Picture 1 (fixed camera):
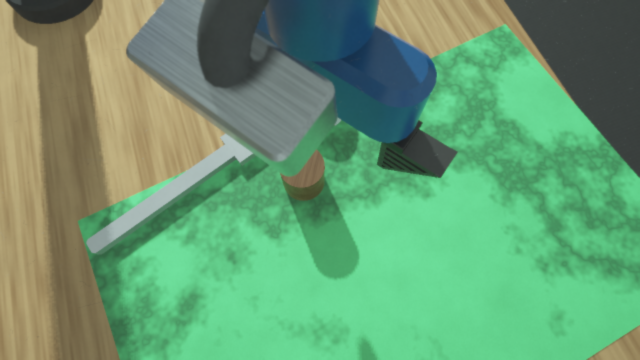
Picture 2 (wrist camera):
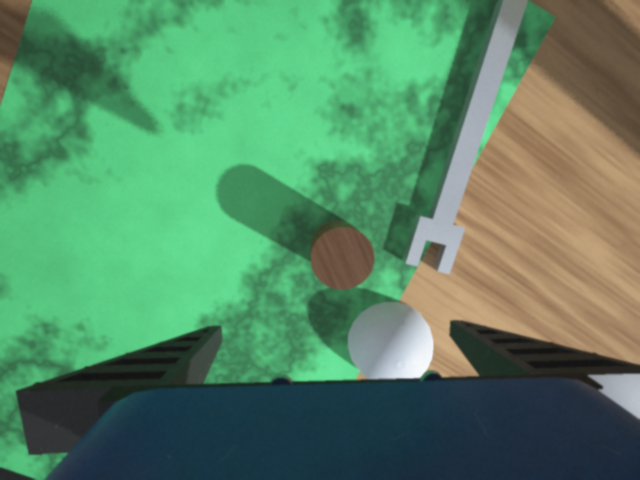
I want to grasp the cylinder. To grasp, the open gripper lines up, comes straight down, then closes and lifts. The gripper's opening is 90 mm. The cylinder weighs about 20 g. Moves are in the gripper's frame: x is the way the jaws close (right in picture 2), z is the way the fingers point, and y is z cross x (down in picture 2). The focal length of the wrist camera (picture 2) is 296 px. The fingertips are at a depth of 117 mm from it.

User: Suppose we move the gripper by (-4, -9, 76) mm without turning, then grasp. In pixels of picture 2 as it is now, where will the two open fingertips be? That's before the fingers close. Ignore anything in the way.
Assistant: (250, 262) and (390, 259)

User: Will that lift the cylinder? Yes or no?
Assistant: Yes
